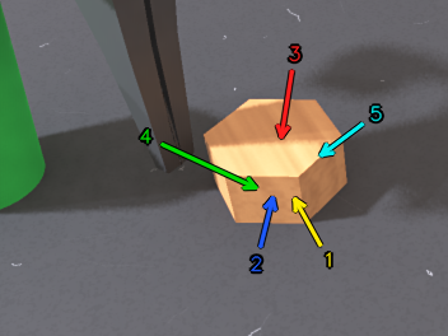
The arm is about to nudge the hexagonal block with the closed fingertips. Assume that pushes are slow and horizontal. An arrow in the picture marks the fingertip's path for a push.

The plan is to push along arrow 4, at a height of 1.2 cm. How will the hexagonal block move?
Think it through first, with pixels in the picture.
The push goes from (162, 144) to (255, 187).
In the picture, it goes mostly right.
The center of mass is at (276, 159).
The push's line passes below the center of mass.
Pushing right, below the center of mass, turns it counterclockwise.
Answer: It slides, and turns counterclockwise by about 30° (seen from above).
